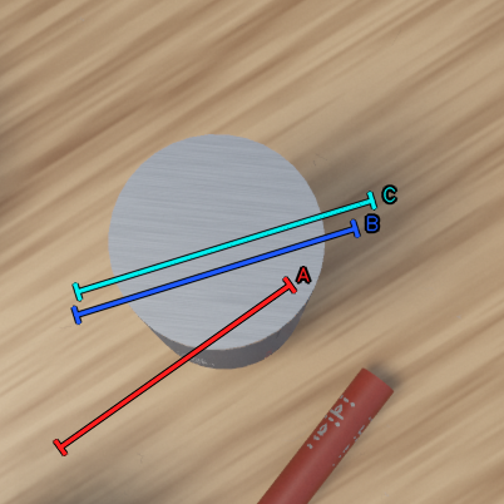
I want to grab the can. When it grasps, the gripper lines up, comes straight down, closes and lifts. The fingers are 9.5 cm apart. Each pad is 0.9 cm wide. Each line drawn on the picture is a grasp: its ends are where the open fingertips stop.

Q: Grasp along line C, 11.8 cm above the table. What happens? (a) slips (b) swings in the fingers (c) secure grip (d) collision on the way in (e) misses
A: c
